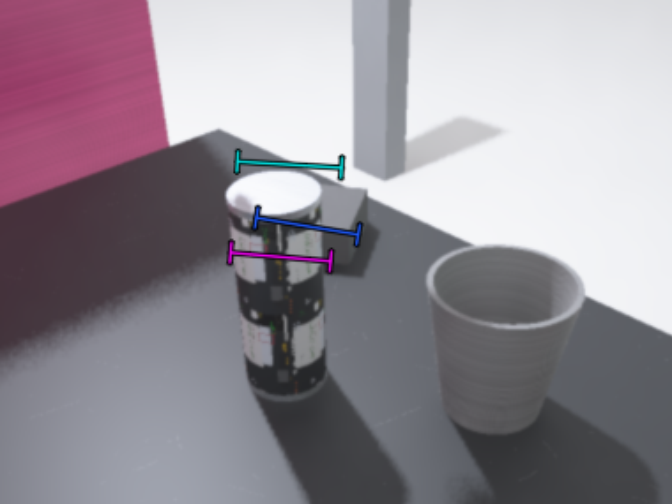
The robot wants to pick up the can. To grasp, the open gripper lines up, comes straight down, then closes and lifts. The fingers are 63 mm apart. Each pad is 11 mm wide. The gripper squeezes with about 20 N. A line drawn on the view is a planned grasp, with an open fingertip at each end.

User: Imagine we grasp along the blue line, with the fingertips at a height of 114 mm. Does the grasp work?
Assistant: No
